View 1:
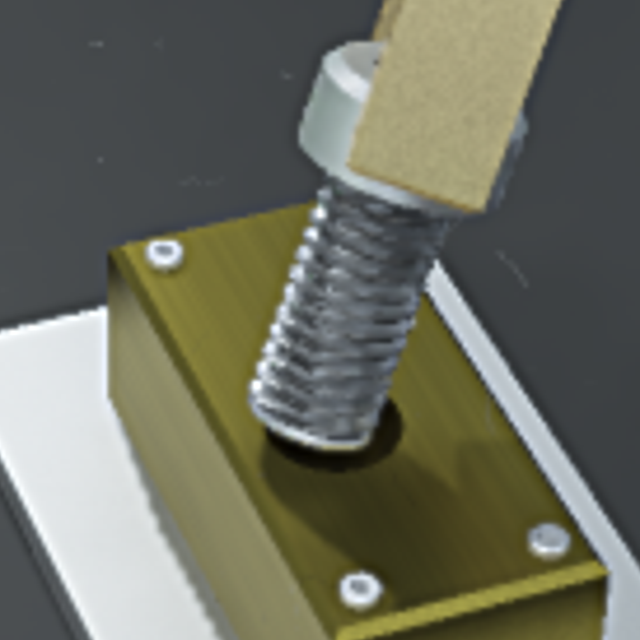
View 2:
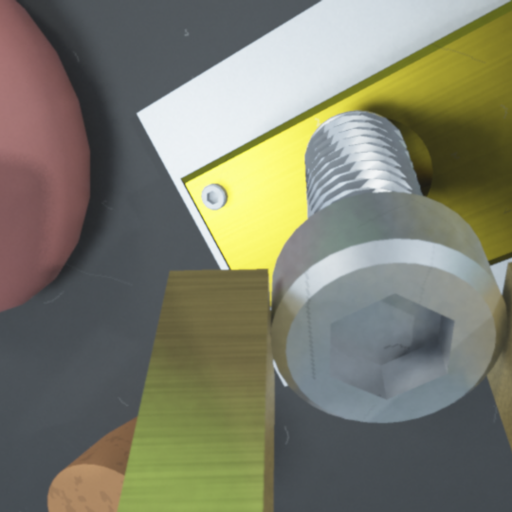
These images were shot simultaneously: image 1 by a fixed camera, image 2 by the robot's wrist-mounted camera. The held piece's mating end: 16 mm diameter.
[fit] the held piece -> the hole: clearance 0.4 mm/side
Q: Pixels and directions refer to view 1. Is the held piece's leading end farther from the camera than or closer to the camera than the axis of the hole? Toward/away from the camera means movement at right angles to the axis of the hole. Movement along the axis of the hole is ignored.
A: Closer
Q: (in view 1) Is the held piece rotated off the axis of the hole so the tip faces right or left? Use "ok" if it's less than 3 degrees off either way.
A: Left
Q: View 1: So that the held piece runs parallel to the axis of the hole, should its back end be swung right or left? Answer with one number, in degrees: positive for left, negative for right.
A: 15.5
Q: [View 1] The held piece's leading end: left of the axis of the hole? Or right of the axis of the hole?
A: Left
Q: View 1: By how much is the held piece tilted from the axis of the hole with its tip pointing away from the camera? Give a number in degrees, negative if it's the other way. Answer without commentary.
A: -18.9
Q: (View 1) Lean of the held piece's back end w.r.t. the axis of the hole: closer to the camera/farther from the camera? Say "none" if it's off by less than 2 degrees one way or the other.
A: Farther
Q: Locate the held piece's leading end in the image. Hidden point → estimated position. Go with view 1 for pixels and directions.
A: (308, 419)
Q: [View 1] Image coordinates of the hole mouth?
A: (333, 423)
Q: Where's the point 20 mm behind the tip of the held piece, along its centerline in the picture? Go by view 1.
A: (361, 272)
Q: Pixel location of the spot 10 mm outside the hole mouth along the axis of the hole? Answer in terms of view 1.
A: (336, 361)
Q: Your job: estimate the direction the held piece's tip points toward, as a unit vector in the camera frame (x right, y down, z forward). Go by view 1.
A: [-0.31, 0.90, 0.32]
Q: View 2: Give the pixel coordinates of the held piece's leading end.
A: (354, 157)
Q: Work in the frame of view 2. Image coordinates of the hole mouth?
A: (378, 172)
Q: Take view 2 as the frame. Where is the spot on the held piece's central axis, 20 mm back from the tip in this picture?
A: (367, 224)
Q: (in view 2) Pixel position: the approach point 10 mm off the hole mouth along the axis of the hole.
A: (363, 187)
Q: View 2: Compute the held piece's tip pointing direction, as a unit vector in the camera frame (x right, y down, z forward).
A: [-0.02, -0.59, 0.81]
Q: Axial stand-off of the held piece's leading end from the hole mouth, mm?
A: 3 mm
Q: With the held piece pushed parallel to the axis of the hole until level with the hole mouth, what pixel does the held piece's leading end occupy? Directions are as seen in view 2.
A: (359, 153)
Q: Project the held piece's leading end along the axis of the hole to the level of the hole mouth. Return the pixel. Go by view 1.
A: (307, 439)
